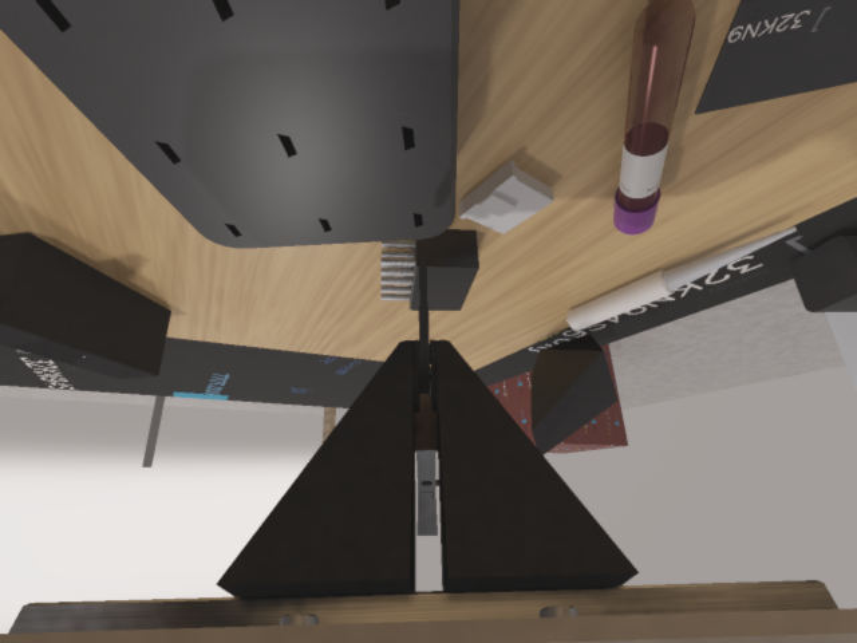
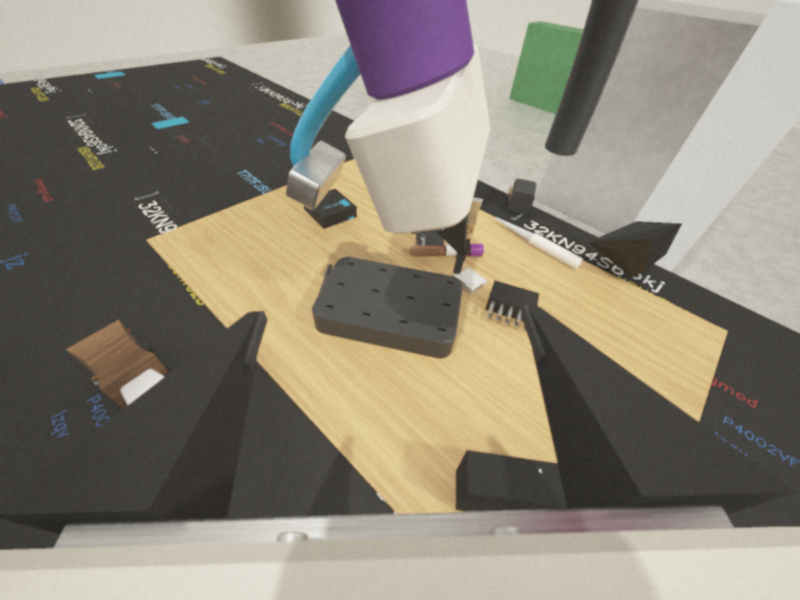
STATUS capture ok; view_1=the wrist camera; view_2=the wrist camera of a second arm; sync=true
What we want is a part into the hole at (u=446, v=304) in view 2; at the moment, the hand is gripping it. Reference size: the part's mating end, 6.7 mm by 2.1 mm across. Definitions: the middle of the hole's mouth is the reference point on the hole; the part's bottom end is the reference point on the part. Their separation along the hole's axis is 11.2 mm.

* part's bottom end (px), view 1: (422, 259)
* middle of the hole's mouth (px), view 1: (325, 225)
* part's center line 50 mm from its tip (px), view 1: (425, 438)
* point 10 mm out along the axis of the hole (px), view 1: (323, 255)
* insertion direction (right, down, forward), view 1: [-0.03, -0.93, 0.36]
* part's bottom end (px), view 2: (456, 273)
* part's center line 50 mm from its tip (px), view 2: (469, 224)
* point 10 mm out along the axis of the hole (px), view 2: (448, 296)
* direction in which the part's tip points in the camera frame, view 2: [-0.07, 0.67, 0.74]
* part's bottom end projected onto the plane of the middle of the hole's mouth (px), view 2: (454, 282)
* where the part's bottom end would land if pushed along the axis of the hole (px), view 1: (421, 226)

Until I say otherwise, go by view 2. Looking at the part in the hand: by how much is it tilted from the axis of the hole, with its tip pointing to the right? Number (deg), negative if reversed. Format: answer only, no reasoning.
-1

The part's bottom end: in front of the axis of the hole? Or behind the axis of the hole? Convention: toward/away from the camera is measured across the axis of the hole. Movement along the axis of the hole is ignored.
behind

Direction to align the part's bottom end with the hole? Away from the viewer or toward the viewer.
toward

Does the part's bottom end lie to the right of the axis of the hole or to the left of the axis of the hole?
right

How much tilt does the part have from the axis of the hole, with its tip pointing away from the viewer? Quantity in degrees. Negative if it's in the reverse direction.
+1

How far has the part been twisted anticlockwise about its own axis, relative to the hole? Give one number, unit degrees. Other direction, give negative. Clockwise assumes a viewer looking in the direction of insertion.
-3

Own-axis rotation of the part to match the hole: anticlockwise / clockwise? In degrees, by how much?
anticlockwise, 3 degrees

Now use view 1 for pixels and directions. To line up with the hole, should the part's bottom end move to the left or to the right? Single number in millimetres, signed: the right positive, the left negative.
-28

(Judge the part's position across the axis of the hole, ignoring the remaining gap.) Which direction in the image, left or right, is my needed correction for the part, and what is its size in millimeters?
Left, 28 mm

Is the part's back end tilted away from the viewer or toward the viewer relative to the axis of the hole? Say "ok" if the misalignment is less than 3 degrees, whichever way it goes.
ok
